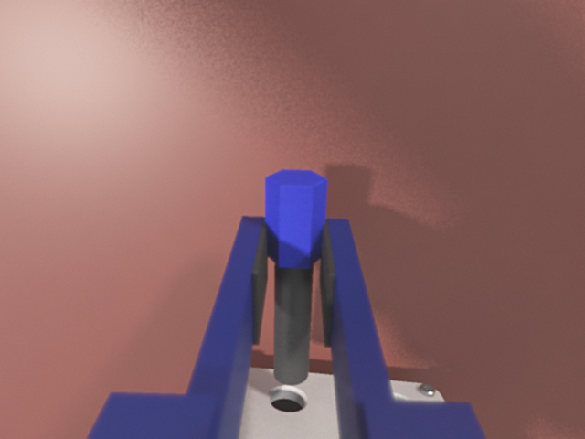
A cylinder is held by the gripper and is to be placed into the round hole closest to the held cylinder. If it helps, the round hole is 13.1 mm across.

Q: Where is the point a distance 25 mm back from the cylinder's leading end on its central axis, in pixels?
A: (292, 317)

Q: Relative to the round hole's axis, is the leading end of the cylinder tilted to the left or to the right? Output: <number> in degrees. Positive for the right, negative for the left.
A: +5

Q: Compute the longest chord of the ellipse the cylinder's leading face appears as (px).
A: 28

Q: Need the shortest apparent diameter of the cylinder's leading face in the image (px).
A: 20

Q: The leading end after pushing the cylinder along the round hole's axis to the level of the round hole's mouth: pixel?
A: (287, 398)

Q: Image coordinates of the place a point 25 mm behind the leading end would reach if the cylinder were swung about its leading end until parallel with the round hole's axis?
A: (299, 313)

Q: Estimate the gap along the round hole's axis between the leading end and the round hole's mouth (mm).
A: 9.8

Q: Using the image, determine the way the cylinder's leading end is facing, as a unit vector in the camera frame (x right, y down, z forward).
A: [-0.03, 0.92, 0.39]

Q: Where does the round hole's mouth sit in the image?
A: (287, 398)

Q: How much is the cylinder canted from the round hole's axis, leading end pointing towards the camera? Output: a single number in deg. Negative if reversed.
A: -8

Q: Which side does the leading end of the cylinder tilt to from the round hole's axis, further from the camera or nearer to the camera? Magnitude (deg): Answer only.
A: 8° further

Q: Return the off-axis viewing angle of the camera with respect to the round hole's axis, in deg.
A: 53

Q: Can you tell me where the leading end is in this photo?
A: (290, 375)
